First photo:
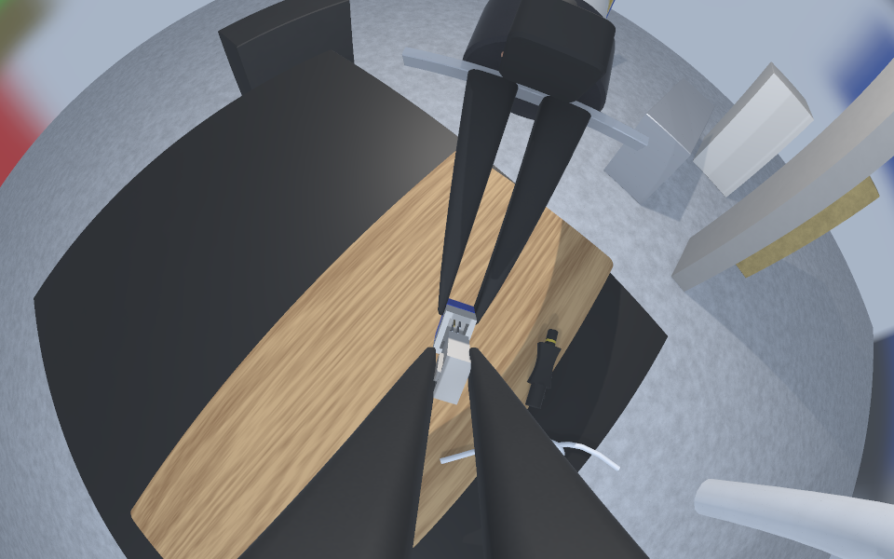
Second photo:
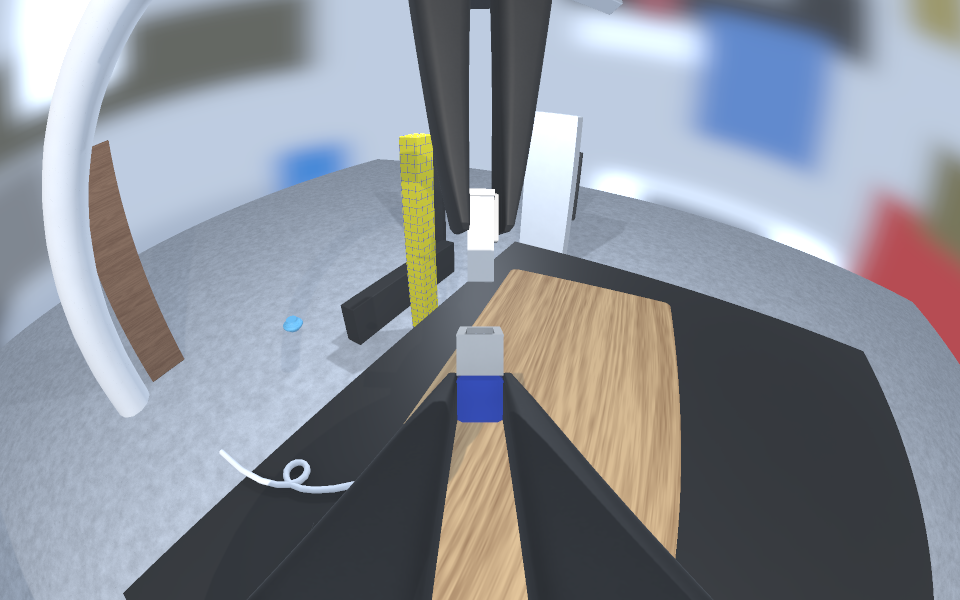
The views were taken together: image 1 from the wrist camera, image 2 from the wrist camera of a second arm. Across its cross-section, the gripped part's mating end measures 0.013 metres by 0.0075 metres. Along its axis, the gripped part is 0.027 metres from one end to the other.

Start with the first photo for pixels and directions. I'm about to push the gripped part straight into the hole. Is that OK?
Yes. It's lined up and straight, so push it straight in.
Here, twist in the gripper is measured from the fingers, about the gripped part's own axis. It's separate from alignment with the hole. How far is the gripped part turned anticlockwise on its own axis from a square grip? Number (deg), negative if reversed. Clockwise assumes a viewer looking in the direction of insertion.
-18
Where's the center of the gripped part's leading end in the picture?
[453, 349]
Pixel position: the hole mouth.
[454, 336]
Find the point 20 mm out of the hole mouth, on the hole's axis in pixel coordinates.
[453, 354]
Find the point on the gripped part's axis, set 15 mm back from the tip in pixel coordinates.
[452, 365]
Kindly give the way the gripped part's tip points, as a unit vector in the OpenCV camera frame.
[0.03, -0.15, 0.99]
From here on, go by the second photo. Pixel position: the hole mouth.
[480, 330]
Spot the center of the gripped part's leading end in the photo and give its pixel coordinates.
[480, 282]
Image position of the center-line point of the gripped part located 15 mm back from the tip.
[480, 232]
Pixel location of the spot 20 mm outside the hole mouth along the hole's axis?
[480, 263]
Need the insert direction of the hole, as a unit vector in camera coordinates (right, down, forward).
[0.00, 1.00, 0.05]
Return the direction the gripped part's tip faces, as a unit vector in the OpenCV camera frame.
[0.00, 1.00, 0.05]
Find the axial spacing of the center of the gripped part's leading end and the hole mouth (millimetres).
14.5
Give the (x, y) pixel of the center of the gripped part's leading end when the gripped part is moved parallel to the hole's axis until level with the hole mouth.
[480, 330]
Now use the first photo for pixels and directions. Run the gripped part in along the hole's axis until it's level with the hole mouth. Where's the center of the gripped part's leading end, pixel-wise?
[453, 336]
